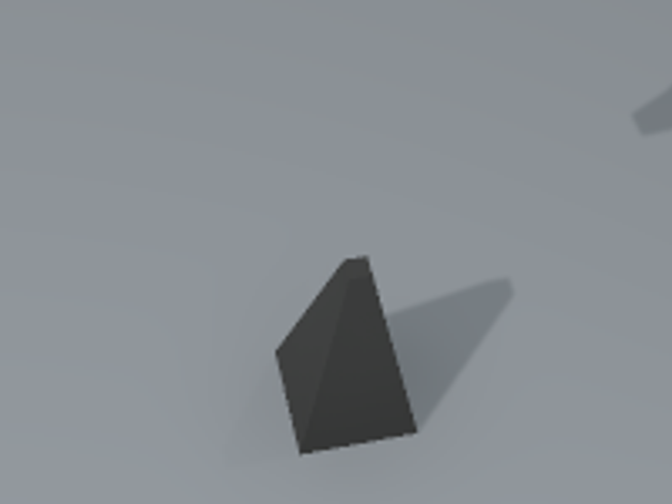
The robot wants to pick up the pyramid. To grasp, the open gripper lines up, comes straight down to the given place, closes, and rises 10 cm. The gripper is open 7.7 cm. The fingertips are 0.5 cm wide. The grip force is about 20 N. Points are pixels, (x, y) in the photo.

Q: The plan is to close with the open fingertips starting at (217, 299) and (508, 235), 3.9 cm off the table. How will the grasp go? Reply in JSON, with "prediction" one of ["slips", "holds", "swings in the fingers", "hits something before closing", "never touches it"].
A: {"prediction": "never touches it"}
